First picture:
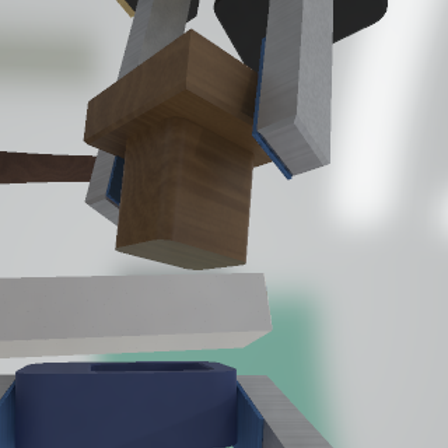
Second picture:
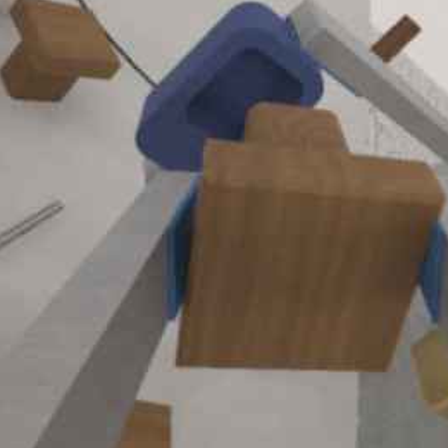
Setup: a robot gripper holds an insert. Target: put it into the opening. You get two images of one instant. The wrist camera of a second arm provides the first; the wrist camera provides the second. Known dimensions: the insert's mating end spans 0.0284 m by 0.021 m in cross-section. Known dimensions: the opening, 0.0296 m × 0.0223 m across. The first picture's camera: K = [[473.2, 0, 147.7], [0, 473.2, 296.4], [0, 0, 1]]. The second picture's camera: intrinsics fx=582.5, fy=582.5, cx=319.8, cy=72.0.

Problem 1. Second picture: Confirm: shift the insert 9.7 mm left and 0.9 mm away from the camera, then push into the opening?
No. Swing the insert's back end 6.6° away from the camera, pivoting on its leading end. Turn it 32.7° clockwise, as seen from its back end. Then make that move, and slide it straight in.
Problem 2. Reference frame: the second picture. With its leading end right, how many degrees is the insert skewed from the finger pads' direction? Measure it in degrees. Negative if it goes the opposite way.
-7.7
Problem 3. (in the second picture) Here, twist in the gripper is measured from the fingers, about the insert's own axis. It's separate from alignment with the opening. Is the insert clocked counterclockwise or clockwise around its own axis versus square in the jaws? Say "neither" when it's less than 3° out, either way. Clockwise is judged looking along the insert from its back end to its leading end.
Clockwise
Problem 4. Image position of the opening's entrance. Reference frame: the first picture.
[148, 366]
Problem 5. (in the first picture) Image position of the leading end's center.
[180, 256]
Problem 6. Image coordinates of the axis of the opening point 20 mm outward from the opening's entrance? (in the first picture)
[148, 287]
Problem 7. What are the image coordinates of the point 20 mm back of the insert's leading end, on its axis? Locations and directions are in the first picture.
[188, 178]
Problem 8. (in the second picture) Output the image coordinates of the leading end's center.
[285, 160]
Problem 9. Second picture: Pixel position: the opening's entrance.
[243, 102]
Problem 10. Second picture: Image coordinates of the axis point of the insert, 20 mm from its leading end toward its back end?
[294, 213]
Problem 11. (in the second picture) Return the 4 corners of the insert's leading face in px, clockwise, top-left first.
[249, 100], [341, 111], [317, 214], [231, 207]
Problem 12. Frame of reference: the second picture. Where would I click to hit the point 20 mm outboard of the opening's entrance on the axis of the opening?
[243, 147]
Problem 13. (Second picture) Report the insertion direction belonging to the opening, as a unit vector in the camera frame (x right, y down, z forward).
[-0.11, -0.50, 0.86]
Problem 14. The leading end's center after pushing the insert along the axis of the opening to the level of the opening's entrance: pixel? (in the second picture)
[279, 98]
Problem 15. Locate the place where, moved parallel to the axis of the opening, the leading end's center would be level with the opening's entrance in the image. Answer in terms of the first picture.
[181, 368]
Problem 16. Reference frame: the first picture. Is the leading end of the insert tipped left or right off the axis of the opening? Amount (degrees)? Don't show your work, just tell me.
5.6° left
